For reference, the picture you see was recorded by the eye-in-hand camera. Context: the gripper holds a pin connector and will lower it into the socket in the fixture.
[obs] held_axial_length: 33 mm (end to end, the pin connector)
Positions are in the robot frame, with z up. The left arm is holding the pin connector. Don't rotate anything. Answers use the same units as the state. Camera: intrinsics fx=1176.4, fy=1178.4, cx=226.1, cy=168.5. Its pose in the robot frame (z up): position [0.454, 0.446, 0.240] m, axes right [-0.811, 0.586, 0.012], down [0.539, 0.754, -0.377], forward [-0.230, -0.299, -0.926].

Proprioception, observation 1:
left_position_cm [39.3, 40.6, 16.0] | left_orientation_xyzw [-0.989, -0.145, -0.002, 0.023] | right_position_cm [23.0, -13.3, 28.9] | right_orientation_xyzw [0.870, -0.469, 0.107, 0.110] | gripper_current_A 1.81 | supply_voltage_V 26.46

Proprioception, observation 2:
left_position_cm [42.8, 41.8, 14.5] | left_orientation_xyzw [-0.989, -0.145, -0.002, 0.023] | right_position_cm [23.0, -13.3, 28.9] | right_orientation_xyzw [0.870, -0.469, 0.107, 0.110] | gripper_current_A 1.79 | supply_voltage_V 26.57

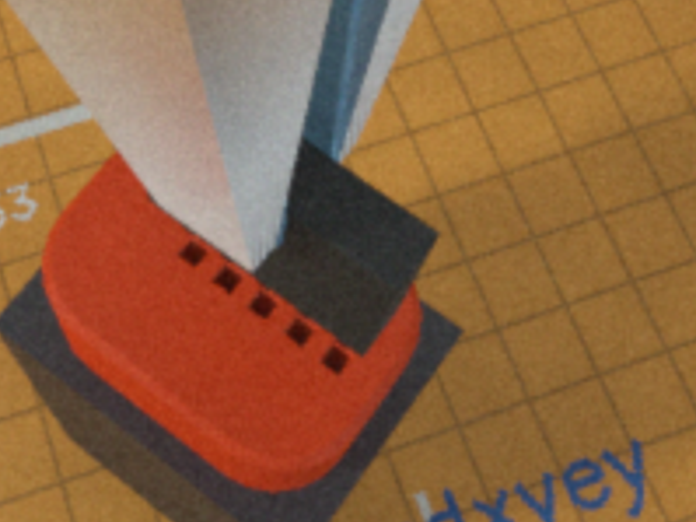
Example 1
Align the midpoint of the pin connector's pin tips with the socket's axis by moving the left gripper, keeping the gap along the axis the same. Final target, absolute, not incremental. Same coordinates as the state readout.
[42.8, 41.8, 14.5]

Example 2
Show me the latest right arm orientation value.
[0.870, -0.469, 0.107, 0.110]

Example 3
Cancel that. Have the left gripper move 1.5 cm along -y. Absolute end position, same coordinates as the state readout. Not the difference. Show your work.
Now at [42.8, 41.8, 14.5]
Move by [0.0, -1.5, 0.0]
x: 42.8 + 0.0 = 42.8
y: 41.8 - 1.5 = 40.3
z: 14.5 + 0.0 = 14.5
So: [42.8, 40.3, 14.5]
